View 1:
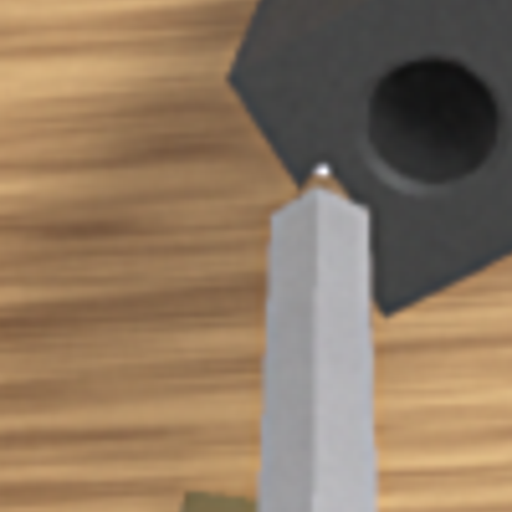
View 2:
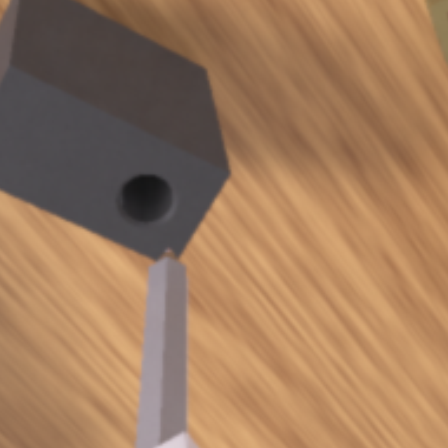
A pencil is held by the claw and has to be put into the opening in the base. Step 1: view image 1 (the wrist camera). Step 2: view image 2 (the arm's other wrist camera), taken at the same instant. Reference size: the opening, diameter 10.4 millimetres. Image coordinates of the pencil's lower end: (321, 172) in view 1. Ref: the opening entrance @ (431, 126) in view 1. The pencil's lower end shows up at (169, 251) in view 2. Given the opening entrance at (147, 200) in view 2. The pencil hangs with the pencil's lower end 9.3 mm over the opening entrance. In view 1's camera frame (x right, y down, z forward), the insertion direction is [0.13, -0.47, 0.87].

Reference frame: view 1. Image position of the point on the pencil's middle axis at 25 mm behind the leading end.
(320, 315)
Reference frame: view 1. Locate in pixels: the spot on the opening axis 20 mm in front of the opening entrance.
(403, 233)
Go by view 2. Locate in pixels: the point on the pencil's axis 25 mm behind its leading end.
(167, 306)
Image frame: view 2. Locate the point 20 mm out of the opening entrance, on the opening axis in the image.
(151, 249)
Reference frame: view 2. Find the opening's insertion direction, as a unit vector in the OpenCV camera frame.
[-0.07, -0.55, 0.83]
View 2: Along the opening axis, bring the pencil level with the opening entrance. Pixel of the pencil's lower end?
(166, 228)
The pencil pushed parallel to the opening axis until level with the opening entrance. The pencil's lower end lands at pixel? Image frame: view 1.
(337, 124)
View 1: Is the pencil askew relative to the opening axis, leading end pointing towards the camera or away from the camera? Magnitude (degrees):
2° away
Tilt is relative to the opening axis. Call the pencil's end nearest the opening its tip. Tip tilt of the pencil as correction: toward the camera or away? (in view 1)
As correction, the tip should be tilted 2° toward the camera.
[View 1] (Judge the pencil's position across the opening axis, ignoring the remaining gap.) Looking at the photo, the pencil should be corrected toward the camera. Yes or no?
Yes
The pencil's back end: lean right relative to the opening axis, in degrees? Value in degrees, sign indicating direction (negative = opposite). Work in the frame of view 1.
+7
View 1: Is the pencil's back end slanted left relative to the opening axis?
no
